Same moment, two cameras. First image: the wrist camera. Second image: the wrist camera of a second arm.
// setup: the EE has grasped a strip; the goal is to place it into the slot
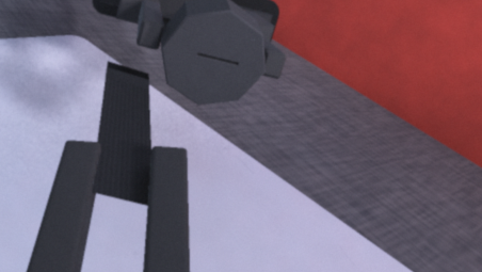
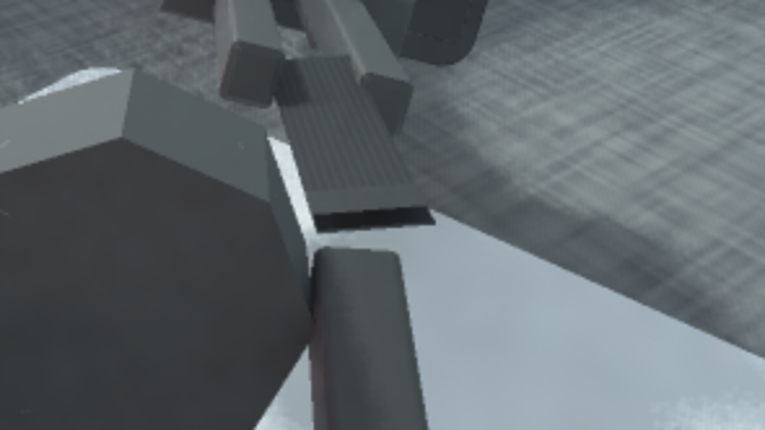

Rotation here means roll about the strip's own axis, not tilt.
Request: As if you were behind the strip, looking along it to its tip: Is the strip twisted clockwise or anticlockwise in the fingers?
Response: clockwise
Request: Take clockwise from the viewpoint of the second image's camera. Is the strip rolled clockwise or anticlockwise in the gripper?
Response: anticlockwise
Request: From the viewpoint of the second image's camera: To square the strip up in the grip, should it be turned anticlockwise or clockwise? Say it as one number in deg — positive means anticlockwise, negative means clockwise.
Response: -17.6
